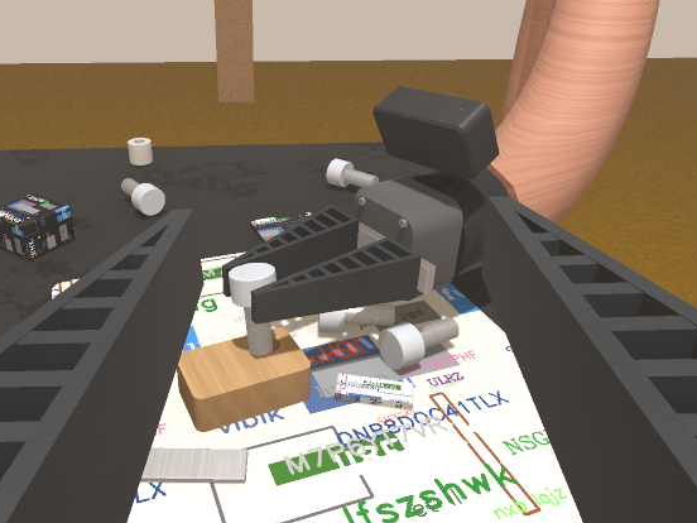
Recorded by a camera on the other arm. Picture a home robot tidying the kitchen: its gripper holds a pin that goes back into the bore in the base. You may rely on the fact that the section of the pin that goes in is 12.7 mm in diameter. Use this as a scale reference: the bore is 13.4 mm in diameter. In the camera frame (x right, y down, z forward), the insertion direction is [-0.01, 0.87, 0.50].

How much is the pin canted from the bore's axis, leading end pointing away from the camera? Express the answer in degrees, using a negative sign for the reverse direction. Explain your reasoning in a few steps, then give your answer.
If it were straight, the pin would be seen about 52° from end-on
It's seen about 62° from end-on
Its top leans 62 - 52 = 10° farther from the camera, so its leading end points closer to the camera
=> -10
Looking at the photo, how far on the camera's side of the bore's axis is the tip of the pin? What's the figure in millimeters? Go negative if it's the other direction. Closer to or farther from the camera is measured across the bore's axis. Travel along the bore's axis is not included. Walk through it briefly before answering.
Leading end at (261, 349), bore at (267, 344)
Gap along the axis ≈ 1.4 mm
Pushed straight in, it lands at (261, 351)
Its miss has a component of 7.0 px closer to the camera
Scale that way ≈ 1.17 px/mm
Offset = 7.0 / 1.17 = 6.0 mm
=> 6.0
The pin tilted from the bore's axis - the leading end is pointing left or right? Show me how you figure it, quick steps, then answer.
Leading end at (261, 349)
30 mm back along its center line: (254, 297)
If it were straight, that would be at (260, 301)
The difference has a component of 5.9 px left
At about 1.98 px/mm, that's 5.9 / 1.98 = 3.0 mm
Its top leans asin(3.0 / 30) = 6° that way, so its leading end points right
=> Right
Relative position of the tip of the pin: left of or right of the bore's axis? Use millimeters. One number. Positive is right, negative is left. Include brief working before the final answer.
Leading end at (261, 349), bore at (267, 344)
Gap along the axis ≈ 1.4 mm
Pushed straight in, it lands at (261, 351)
Its miss has a component of 6.4 px left
Scale that way ≈ 1.88 px/mm
Offset = 6.4 / 1.88 = 3.4 mm
=> -3.4
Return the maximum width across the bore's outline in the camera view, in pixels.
25
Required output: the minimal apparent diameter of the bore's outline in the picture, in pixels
15
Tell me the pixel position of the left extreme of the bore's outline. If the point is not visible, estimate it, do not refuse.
(255, 344)
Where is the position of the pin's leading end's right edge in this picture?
(273, 348)
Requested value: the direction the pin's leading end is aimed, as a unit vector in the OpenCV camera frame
[0.09, 0.93, 0.35]
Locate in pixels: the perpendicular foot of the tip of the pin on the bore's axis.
(267, 342)
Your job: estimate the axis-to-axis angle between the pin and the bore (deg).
11
